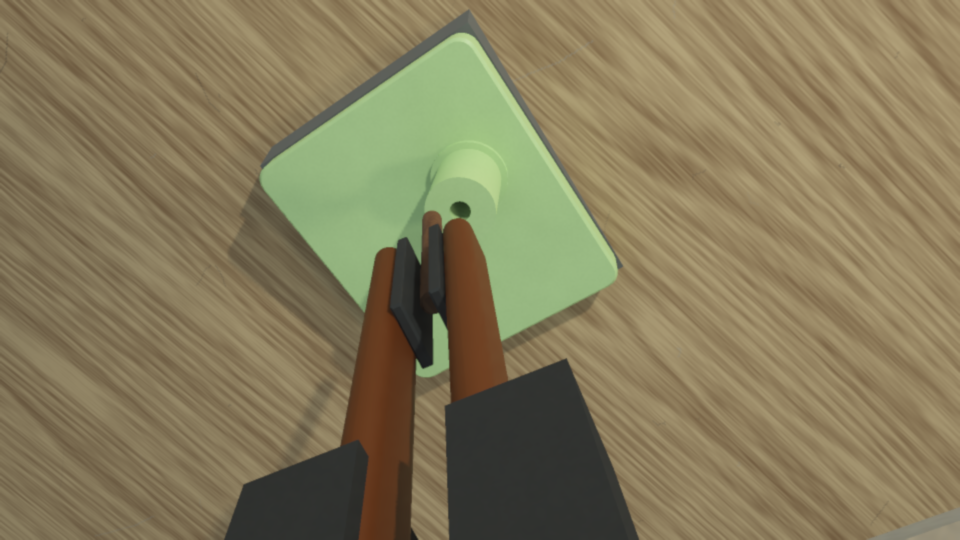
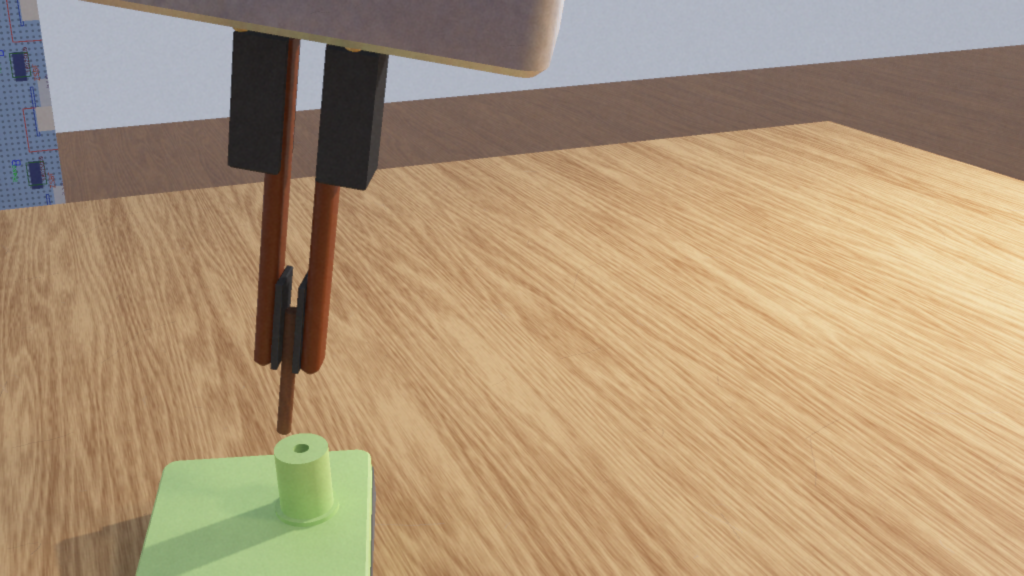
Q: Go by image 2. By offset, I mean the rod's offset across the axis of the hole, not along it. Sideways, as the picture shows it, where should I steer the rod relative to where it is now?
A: Further right
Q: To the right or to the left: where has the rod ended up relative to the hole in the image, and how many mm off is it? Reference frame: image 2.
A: To the left, 5.5 mm
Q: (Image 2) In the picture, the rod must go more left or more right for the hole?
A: More right
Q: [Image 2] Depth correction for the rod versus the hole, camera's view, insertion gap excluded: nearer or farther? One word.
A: nearer
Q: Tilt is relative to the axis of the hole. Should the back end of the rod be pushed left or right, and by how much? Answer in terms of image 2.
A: Left, 9°
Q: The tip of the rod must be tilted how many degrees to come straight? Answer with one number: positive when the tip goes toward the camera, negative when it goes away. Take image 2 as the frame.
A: +3°
